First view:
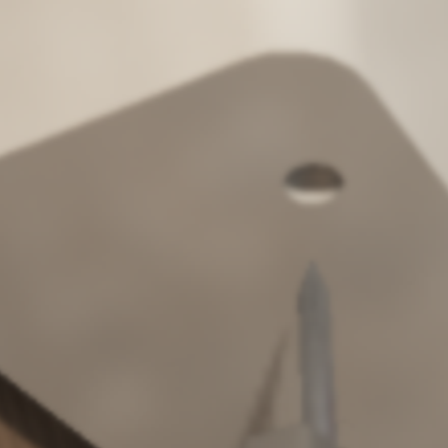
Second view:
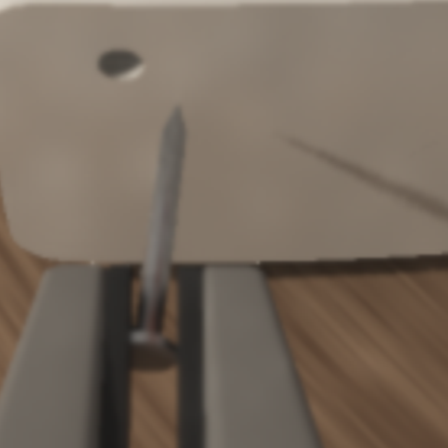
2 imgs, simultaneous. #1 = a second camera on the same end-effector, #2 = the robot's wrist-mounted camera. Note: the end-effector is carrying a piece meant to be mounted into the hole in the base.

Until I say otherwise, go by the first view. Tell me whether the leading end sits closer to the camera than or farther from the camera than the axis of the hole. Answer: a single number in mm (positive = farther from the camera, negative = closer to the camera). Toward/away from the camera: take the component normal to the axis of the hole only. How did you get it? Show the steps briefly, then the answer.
The first view: leading end at (312, 261), hole at (313, 183)
The second view: leading end at (177, 105), hole at (120, 64)
Let g be the gap along the axis, d the offset away from the first view's camera, and s the offset to the right in the first view
s ≈ -0.4 mm
In the first view it looks 6.5 mm out along the axis: 0.76 g + 0.65 d = 6.5
In the second view it looks 6.2 mm across the axis (right is positive): 0.92 d + 0.39 s = 6.2
Solving: g = 2.6 mm, d = 6.9 mm
=> 6.9

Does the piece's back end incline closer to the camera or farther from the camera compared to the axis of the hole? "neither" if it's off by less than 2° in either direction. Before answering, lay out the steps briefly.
Leading end at (312, 261)
10 mm back along its center line: (316, 352)
If it were straight, that would be at (316, 360)
The difference has a component of 7.3 px closer to the camera
At about 6.93 px/mm, that's 7.3 / 6.93 = 1.1 mm
Its back end leans asin(1.1 / 10) = 6° that way, so its leading end points farther from the camera
=> closer
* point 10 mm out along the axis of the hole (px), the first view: (317, 281)
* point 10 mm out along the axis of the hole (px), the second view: (116, 139)
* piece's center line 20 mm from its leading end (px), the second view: (157, 261)
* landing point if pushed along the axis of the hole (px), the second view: (177, 86)
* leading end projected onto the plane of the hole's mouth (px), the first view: (311, 235)

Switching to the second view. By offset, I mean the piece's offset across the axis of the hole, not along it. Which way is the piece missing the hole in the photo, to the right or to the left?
It's missing it to the right.
